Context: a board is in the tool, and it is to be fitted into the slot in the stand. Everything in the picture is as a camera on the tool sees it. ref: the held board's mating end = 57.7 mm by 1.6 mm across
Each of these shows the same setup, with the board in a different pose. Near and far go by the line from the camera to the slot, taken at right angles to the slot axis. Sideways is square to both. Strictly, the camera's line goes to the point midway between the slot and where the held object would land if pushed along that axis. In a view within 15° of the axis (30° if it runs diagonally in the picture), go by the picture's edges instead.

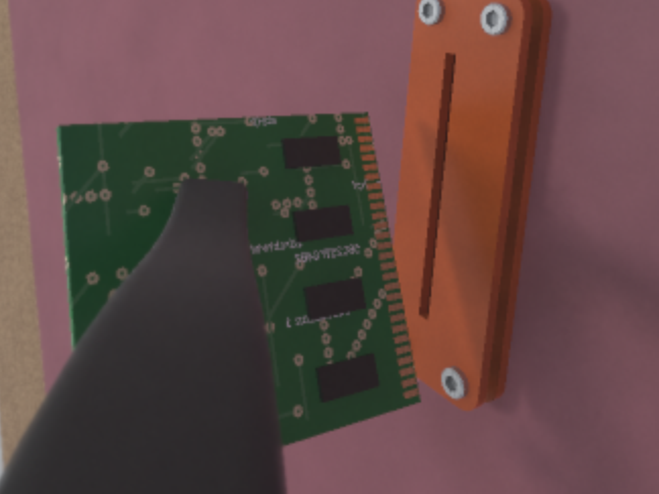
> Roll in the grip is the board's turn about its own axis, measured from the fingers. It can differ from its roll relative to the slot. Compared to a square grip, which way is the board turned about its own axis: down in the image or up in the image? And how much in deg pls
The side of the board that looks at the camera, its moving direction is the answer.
26° up

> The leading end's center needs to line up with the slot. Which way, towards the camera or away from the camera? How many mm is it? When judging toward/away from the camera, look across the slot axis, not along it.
4.4 mm towards

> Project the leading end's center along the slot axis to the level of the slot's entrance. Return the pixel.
(434, 239)

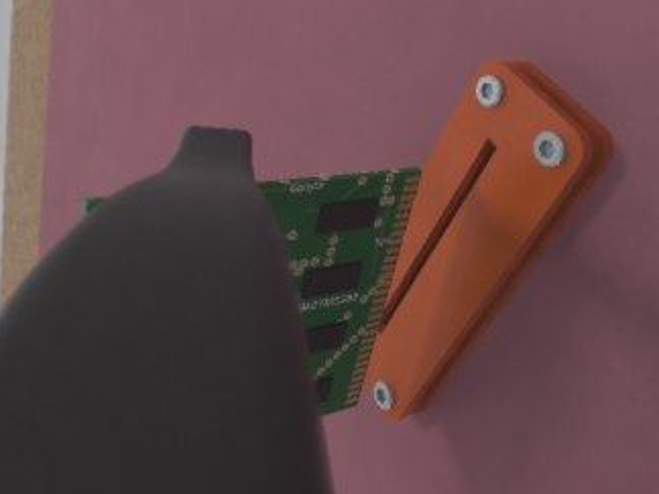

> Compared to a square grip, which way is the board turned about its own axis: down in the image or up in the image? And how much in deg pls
11° down

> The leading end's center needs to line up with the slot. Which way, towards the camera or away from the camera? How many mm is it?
3.2 mm towards

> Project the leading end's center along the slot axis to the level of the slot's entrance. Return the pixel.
(428, 283)

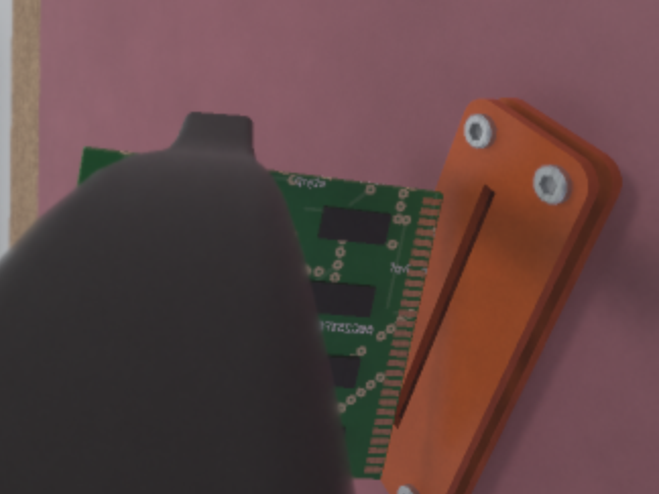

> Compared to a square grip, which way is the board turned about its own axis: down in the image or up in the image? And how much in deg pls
1° up

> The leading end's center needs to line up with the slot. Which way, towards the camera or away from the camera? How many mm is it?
3.0 mm towards

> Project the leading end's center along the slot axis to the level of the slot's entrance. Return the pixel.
(432, 332)

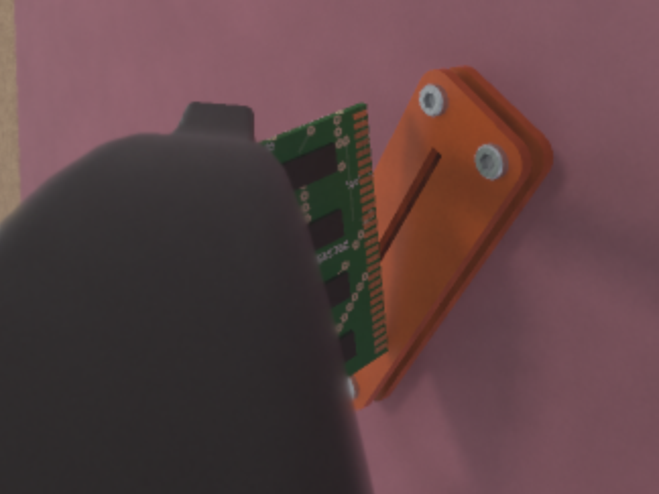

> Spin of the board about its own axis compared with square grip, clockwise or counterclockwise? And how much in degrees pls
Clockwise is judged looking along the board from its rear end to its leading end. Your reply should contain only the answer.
1° counterclockwise

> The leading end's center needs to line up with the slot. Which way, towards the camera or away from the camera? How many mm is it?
5.8 mm away

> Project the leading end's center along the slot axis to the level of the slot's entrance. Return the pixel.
(394, 227)
